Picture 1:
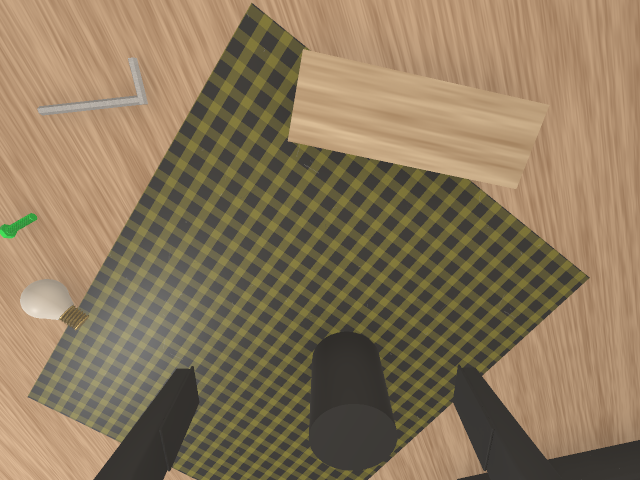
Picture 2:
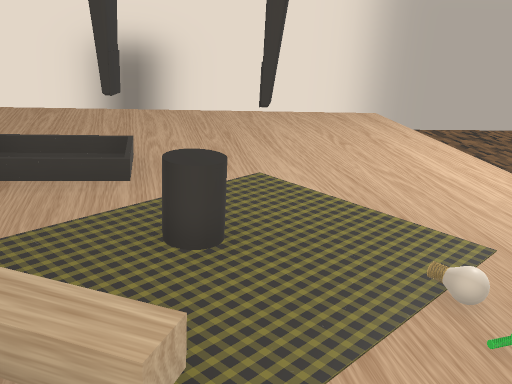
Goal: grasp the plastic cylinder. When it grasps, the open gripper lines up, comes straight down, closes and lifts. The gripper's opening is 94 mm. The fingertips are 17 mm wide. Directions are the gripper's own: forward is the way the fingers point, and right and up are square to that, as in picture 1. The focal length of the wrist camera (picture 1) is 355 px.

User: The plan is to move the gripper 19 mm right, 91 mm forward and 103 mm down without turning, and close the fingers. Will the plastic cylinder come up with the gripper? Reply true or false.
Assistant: true

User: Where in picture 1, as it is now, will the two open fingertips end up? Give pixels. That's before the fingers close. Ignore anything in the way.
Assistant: [285, 409] and [419, 408]

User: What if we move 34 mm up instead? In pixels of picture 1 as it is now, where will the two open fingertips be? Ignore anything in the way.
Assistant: [183, 303] and [466, 301]

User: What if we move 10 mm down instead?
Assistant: [199, 405] and [451, 404]

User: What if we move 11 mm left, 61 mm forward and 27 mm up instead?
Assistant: [208, 253] and [396, 251]

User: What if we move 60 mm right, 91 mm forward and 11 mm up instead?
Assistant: [346, 259] and [505, 257]
